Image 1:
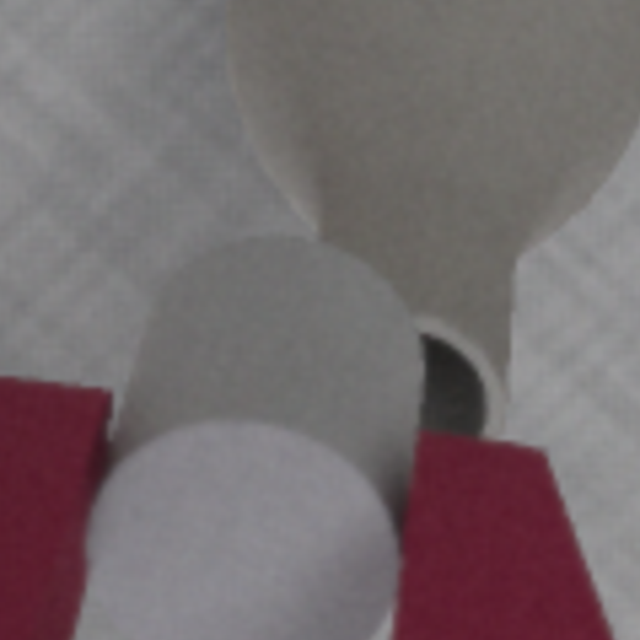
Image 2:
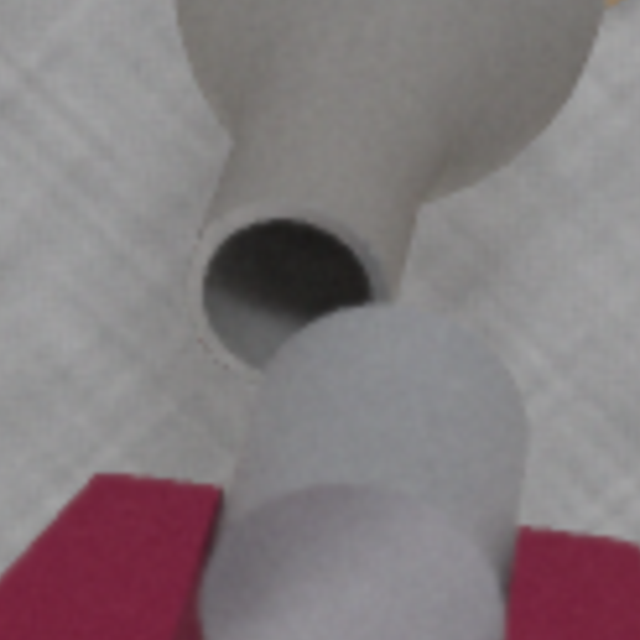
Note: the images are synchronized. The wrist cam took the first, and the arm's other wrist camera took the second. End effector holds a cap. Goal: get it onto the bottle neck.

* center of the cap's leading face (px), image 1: (282, 361)
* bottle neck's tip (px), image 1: (402, 406)
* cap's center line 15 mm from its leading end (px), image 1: (249, 525)
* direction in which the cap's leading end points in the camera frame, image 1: [0.05, -0.58, 0.81]
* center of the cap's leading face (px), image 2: (390, 428)
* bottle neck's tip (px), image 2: (287, 299)
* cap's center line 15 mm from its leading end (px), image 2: (359, 585)
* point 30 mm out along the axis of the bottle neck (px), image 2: (189, 612)
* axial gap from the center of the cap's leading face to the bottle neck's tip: 4.3 mm
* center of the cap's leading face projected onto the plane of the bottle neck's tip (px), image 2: (400, 389)
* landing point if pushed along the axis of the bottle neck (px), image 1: (289, 319)

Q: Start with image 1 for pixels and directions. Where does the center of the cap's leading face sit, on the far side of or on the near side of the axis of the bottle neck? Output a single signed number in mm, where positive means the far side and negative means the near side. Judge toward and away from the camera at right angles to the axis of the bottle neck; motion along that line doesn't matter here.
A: -3.9

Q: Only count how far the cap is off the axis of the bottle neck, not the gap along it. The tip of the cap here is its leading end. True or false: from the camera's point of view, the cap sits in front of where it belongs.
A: True
